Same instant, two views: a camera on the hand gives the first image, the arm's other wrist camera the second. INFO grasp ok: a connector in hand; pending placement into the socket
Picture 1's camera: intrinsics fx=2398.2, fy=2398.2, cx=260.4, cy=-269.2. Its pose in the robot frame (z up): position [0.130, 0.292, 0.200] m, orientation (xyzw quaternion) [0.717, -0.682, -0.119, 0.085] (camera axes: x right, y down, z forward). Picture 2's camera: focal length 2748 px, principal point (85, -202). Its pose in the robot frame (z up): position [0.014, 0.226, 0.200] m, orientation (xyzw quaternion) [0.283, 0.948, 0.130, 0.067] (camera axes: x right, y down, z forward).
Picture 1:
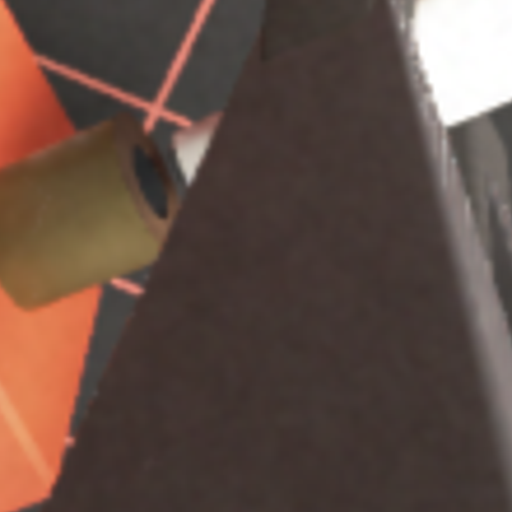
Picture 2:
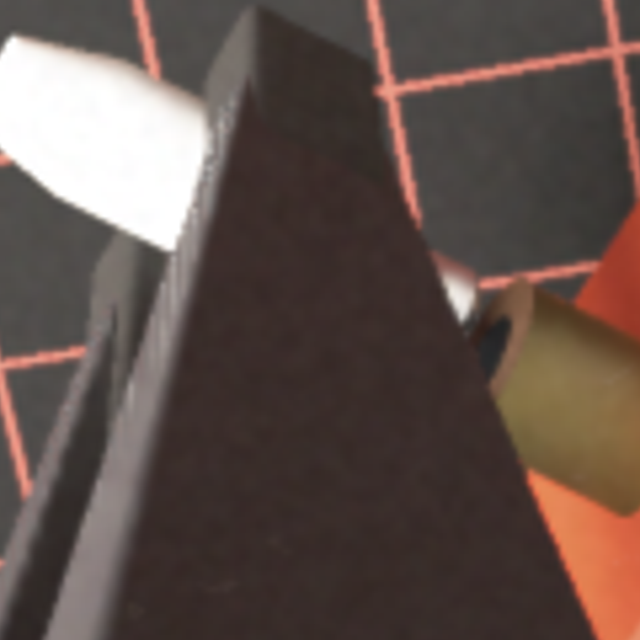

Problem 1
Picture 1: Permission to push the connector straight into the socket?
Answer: Not yet. Move the connector 2.5 mm toward the viewer. Then push it straight in.
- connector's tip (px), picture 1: (181, 169)
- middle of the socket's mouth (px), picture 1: (149, 182)
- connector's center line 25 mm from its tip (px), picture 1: (486, 38)
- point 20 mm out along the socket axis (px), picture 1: (394, 77)
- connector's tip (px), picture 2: (466, 315)
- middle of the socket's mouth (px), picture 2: (488, 357)
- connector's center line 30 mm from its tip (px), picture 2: (54, 109)
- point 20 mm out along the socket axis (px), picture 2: (212, 219)
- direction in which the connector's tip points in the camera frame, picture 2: [0.89, 0.45, 0.08]
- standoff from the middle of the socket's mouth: 1.9 mm
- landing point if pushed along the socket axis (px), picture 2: (492, 328)
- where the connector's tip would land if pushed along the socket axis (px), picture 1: (158, 179)
